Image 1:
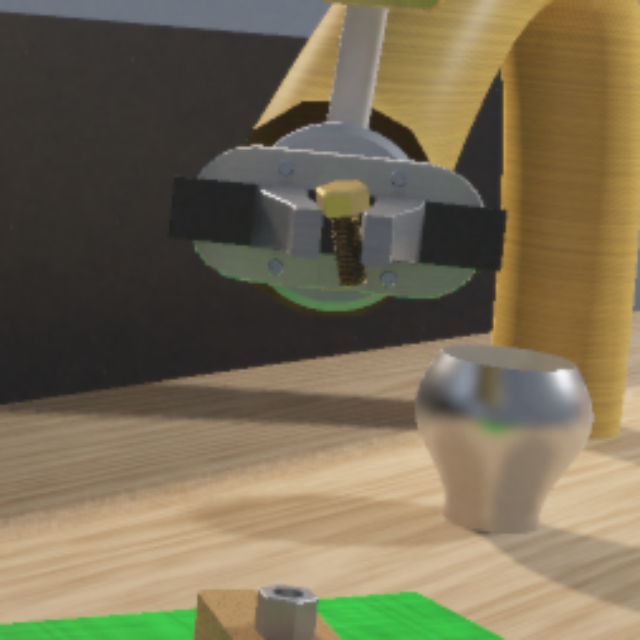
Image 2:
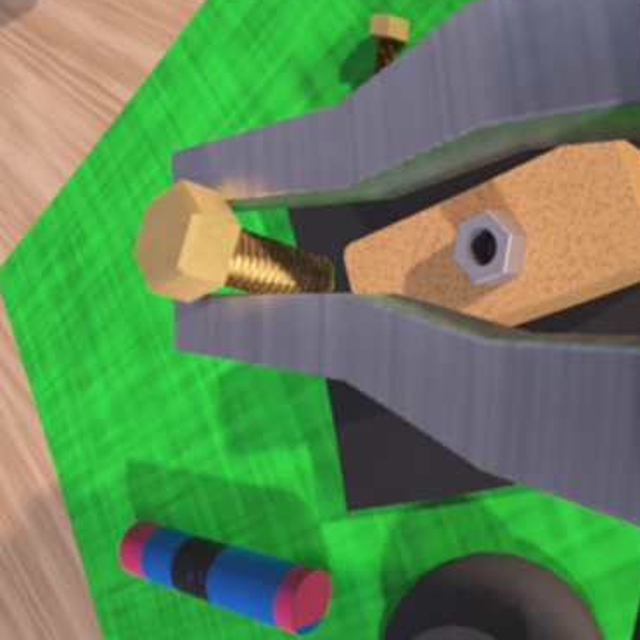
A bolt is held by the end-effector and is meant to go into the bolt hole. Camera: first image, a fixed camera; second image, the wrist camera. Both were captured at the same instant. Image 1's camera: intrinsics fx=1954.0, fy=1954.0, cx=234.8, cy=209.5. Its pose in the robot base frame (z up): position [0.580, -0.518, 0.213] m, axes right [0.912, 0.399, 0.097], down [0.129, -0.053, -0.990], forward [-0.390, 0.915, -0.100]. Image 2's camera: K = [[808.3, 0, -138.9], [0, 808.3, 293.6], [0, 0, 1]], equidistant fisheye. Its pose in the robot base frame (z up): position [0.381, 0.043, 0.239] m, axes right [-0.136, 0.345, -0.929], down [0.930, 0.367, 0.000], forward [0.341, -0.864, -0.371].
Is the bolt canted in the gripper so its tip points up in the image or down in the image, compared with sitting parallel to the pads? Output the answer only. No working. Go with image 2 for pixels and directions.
down

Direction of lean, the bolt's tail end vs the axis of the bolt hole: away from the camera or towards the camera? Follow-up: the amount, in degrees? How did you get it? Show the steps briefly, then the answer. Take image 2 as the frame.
Tip at (315, 283)
20 mm back along its center line: (207, 248)
If it were straight, that would be at (222, 282)
The difference has a component of 19.7 px away from the camera
At about 5.71 px/mm, that's 19.7 / 5.71 = 3.5 mm
Its tail end leans asin(3.5 / 20) = 10° that way, so its tip points towards the camera
So: away, 10°

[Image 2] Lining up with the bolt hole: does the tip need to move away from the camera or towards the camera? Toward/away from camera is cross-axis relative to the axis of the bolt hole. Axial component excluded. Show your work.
Image 2: tip at (315, 283), bolt hole at (480, 246)
Image 1: tip at (352, 283), bolt hole at (288, 592)
Let g be the gap along the axis, d the offset away from image 2's camera, and s the offset downward in image 2
s ≈ 8.0 mm
In image 2 it looks 23.2 mm out along the axis: 0.41 g + 0.91 d - 0.04 s = 23.2
In image 1 it looks 83.7 mm out along the axis: 0.96 g - 0.29 d - 0.02 s = 83.7
Solving: g = 83.8 mm, d = -11.9 mm
So: away

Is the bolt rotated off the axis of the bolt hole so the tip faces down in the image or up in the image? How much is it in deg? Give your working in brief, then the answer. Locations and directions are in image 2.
Tip at (315, 283)
20 mm back along its center line: (207, 248)
If it were straight, that would be at (222, 282)
The difference has a component of 32.6 px up in the image
At about 8.08 px/mm, that's 32.6 / 8.08 = 4.0 mm
Its tail end leans asin(4.0 / 20) = 12° that way, so its tip points down in the image
So: down, 12°

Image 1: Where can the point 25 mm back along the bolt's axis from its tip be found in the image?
(342, 194)

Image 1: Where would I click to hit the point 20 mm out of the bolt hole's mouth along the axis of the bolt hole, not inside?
(295, 520)

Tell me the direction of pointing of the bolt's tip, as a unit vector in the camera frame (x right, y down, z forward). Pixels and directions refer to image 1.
[0.13, 0.96, 0.25]

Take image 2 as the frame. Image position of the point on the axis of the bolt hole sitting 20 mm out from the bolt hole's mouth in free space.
(443, 242)

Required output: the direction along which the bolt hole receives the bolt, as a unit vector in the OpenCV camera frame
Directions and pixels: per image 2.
[0.93, 0.00, 0.37]

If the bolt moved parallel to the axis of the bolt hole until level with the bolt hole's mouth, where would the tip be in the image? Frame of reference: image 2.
(526, 287)

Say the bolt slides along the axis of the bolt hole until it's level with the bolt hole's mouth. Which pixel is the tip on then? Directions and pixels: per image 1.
(321, 583)

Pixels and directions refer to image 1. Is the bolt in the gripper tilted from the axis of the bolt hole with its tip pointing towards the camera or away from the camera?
away

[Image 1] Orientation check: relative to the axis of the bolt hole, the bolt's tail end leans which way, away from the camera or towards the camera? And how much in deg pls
towards, 10°
